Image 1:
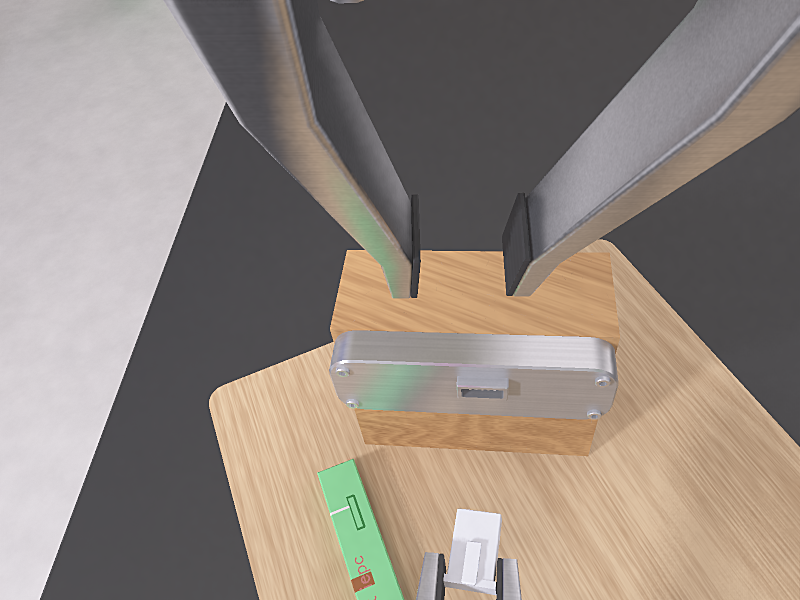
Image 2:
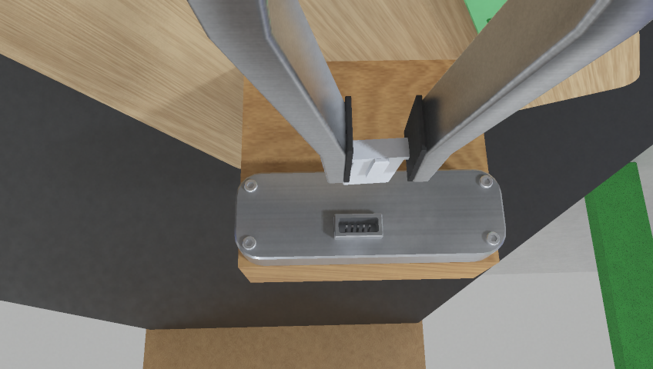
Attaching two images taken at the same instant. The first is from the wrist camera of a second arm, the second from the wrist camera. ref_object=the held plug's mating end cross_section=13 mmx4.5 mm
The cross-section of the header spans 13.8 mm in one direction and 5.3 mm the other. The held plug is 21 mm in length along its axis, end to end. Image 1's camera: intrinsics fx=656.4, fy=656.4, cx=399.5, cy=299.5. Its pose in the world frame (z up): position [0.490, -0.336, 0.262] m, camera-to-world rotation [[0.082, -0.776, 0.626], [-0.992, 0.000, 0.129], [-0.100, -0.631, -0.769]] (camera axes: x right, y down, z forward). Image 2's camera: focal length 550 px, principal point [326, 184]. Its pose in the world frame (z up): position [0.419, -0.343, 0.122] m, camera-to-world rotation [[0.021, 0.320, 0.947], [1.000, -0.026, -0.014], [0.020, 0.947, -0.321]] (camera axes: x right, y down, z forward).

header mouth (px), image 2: [358, 225]
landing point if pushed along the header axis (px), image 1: [483, 400]
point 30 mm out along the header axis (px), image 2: [364, 199]
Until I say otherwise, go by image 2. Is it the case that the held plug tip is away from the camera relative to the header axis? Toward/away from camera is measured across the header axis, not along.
yes
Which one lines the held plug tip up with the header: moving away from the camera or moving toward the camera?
toward
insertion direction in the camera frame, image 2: [-0.01, 0.32, 0.95]
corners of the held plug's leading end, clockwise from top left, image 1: [457, 507], [501, 513], [502, 519], [458, 513]
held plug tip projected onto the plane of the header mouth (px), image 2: [357, 213]
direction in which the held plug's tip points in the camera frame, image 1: [0.21, -0.75, 0.62]
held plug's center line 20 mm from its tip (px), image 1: [470, 582]
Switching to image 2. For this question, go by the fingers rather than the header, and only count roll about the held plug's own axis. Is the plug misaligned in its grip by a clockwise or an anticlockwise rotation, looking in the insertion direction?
Anticlockwise
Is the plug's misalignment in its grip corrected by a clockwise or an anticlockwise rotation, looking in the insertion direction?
Clockwise
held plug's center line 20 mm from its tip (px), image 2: [378, 150]
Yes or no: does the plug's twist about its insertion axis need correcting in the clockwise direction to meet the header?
Yes
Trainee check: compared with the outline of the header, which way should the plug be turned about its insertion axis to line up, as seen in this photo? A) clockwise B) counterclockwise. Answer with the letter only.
A
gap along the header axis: 38.6 mm
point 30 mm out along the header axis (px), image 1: [479, 480]
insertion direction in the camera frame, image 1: [0.11, -0.78, 0.62]
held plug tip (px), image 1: [479, 513]
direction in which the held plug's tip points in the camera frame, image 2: [-0.10, 0.30, 0.95]
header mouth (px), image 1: [482, 393]
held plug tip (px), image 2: [365, 176]
